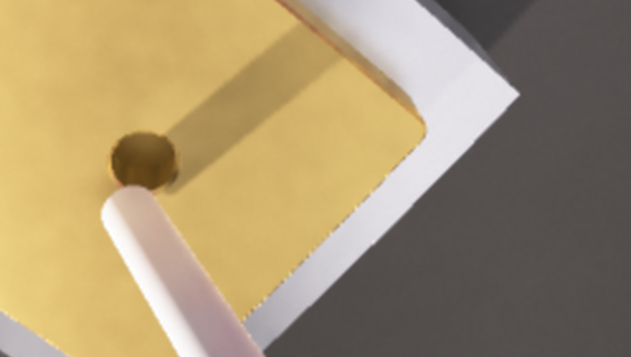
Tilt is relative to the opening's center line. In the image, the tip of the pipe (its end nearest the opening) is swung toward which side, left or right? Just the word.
left

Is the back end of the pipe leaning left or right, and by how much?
Right, 14°

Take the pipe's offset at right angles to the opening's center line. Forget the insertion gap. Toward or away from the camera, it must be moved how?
Toward the camera

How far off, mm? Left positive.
3.0 mm
